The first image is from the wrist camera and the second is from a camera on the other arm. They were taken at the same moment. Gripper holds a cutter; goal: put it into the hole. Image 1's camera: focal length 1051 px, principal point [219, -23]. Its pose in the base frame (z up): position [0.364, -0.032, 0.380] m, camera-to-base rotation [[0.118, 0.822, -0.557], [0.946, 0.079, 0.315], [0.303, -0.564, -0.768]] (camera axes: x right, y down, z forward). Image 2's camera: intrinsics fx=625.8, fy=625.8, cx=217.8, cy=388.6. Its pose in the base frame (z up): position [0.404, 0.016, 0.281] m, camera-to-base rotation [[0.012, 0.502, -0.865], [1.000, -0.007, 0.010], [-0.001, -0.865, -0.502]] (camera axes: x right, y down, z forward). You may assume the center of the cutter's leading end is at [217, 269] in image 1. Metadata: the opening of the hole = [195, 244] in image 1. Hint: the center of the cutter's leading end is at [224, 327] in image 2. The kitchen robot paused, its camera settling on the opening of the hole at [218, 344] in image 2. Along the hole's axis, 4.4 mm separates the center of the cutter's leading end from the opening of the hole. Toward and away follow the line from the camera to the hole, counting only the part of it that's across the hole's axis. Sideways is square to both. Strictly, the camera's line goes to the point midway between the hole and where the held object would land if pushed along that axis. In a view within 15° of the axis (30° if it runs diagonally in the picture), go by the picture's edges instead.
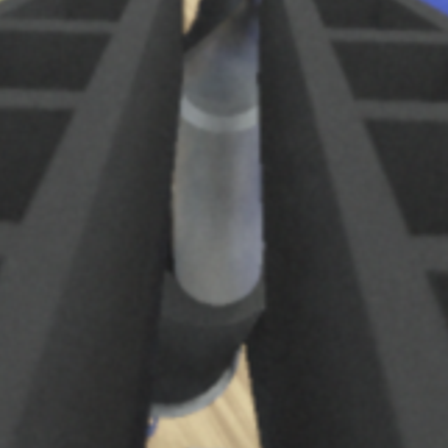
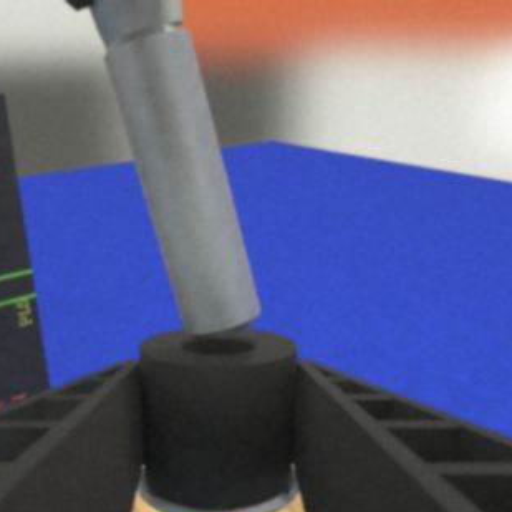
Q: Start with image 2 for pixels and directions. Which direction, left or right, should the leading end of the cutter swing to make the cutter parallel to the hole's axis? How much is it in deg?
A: left, 15 degrees
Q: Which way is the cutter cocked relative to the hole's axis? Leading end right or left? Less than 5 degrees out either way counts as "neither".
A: right
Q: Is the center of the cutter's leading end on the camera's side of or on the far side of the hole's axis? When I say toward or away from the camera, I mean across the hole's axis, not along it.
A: camera's side
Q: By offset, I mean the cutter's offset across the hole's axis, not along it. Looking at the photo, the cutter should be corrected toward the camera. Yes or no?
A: No
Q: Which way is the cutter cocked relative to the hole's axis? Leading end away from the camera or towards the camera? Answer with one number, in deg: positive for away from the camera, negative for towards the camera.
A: +1
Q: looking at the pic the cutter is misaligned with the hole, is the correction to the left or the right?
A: to the left
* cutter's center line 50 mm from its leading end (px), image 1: [225, 37]
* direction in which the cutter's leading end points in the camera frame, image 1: [-0.02, 0.71, 0.71]
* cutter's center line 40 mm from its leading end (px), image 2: [148, 53]
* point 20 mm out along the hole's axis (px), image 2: [218, 222]
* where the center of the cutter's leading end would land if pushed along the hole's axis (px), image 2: [224, 354]
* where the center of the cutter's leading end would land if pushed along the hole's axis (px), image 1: [209, 285]
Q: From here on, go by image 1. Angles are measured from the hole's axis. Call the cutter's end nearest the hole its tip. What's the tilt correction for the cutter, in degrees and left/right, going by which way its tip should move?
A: 13° left
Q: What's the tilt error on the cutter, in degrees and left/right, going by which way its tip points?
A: 13° right
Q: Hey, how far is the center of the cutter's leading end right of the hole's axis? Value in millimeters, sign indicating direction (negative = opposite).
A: +4
